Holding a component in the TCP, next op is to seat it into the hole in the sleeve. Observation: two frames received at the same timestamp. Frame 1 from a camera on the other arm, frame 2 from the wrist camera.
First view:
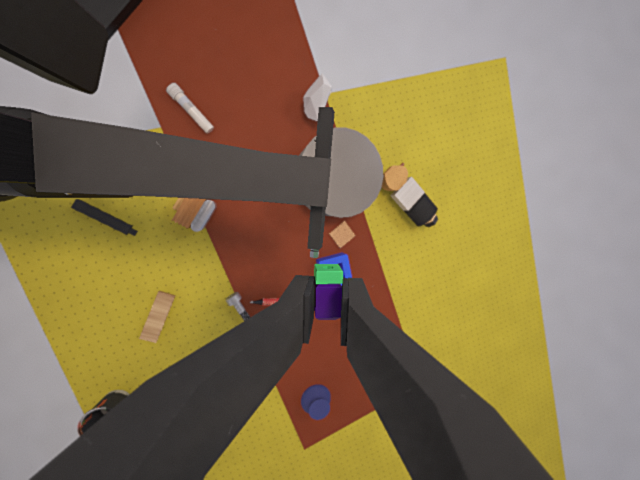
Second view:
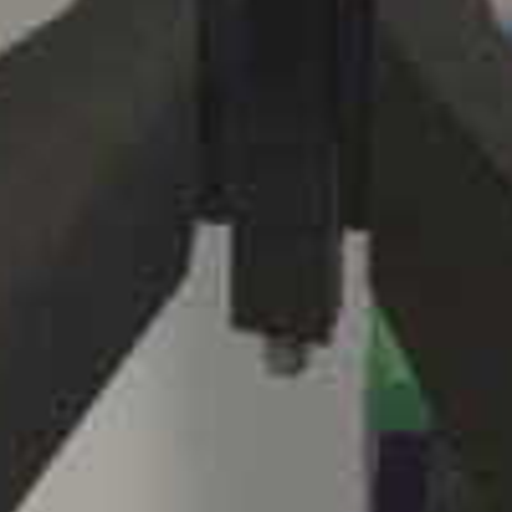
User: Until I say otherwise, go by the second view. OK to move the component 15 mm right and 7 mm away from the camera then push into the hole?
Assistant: No. Tilt the component's back end 4° towards the camera, pivoting on its leading end. Roll it 16° counterclockwise, as seen from its back end. Then make that move, and slide it straight in.
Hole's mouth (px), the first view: (328, 267)
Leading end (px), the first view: (314, 257)
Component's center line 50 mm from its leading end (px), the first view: (322, 157)
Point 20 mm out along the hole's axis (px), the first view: (329, 224)
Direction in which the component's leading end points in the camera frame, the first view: [-0.09, 0.99, 0.15]
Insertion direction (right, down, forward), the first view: [-0.02, 0.99, 0.16]
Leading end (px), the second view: (285, 363)
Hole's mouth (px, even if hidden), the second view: (437, 338)
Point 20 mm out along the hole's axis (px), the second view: (450, 165)
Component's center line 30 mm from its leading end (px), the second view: (292, 77)
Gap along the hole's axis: 1 mm
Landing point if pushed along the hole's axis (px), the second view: (285, 375)
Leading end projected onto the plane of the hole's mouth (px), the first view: (314, 259)
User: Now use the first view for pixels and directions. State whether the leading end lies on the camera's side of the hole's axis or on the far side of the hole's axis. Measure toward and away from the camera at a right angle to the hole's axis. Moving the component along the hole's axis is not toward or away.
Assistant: Far side
